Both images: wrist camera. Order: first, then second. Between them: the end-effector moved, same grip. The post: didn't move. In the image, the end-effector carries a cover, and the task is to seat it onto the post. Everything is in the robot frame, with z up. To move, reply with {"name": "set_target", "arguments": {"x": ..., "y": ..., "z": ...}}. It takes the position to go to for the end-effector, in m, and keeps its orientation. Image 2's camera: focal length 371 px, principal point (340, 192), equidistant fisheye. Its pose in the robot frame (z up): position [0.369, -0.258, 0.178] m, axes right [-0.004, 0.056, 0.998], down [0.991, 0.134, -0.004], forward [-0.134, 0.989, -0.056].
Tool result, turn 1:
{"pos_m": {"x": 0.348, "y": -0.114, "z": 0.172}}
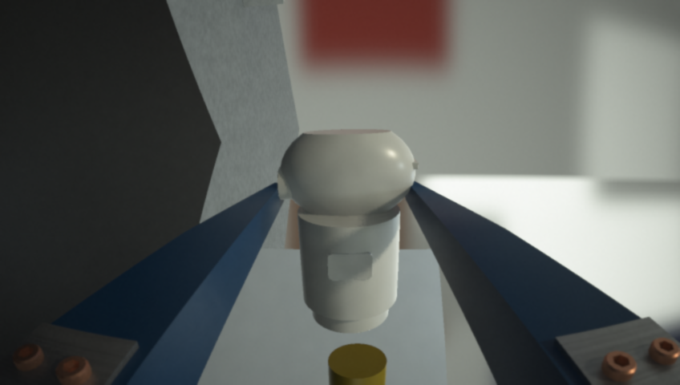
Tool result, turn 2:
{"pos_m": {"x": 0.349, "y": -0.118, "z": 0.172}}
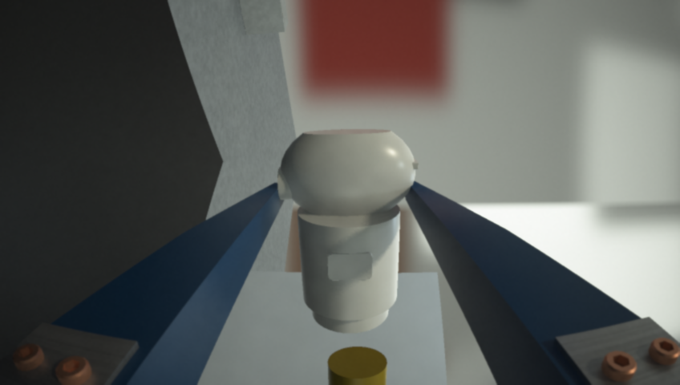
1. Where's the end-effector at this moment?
{"x": 0.349, "y": -0.118, "z": 0.172}
